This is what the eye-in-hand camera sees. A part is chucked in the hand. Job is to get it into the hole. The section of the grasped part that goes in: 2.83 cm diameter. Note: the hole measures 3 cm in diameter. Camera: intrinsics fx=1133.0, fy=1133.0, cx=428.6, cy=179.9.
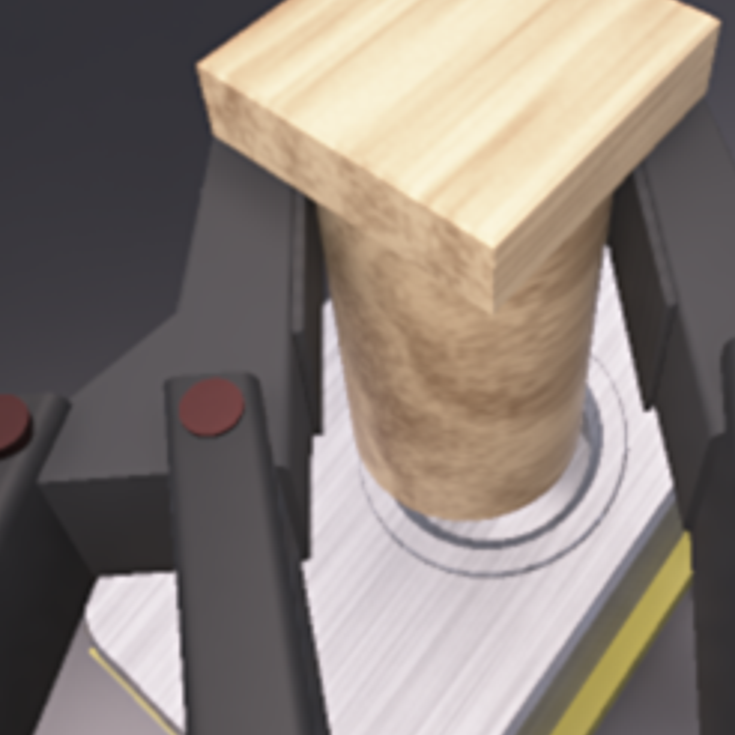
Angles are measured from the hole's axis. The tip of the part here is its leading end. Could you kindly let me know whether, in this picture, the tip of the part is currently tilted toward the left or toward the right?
The tip is tilted toward the left.
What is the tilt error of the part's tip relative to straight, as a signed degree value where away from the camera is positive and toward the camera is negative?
-5°
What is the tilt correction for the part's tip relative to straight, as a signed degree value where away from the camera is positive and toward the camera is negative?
+5°
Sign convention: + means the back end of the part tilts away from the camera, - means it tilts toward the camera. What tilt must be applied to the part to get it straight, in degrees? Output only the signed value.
-5
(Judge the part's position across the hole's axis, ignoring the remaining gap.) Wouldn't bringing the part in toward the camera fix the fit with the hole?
No
